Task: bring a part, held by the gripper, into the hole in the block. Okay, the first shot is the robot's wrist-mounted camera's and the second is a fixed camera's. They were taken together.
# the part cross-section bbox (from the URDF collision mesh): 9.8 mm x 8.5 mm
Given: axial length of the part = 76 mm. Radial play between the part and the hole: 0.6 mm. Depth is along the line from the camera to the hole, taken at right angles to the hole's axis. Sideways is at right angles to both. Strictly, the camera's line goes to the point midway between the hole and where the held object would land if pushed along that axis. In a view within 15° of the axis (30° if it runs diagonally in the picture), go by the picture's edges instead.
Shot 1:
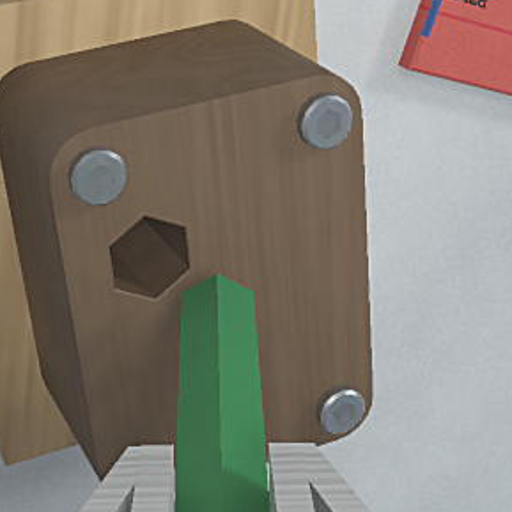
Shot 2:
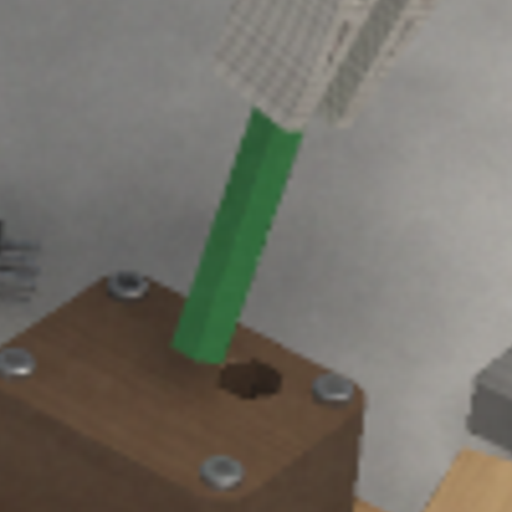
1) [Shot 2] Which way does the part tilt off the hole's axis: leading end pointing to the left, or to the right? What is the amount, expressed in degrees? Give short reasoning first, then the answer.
Leading end at (198, 350)
30 mm back along its center line: (258, 177)
If it were straight, that would be at (211, 192)
The difference has a component of 45.6 px to the right
At about 6.51 px/mm, that's 45.6 / 6.51 = 7.0 mm
Its rear end leans asin(7.0 / 30) = 13° that way, so its leading end points to the left
=> left, 13°

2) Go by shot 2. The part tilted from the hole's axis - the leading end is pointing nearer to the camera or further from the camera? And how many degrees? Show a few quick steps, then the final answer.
If it were straight, the part would be seen about 54° from end-on
It's seen about 71° from end-on
Its rear end leans 71 - 54 = 17° further from the camera, so its leading end points nearer to the camera
=> nearer, 17°

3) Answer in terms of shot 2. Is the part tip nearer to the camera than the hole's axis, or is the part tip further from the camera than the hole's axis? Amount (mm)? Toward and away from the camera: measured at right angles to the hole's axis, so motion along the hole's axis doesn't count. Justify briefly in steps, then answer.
Shot 2: leading end at (198, 350), hole at (249, 378)
Shot 1: leading end at (217, 310), hole at (150, 258)
Let g be the gap along the axis, d the offset away from shot 2's camera, and s the offset to the right in shot 2
s ≈ -8.4 mm
In shot 2 it looks 3.6 mm out along the axis: 0.81 g + 0.59 d = 3.6
In shot 1 it looks 2.0 mm across the axis (right is positive): -1.0 d - 0.08 s = 2.0
Solving: g = 5.4 mm, d = -1.3 mm
=> nearer, 1.3 mm

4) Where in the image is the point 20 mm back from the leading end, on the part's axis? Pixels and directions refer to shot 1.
(219, 394)

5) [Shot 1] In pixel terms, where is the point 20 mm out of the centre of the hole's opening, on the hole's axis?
(212, 329)

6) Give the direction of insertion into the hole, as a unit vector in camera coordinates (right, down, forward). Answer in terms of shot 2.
[-0.04, 0.81, 0.59]

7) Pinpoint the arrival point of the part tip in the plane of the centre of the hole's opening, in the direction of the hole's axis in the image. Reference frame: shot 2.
(196, 378)

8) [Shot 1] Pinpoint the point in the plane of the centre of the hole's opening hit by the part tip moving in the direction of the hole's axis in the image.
(201, 291)
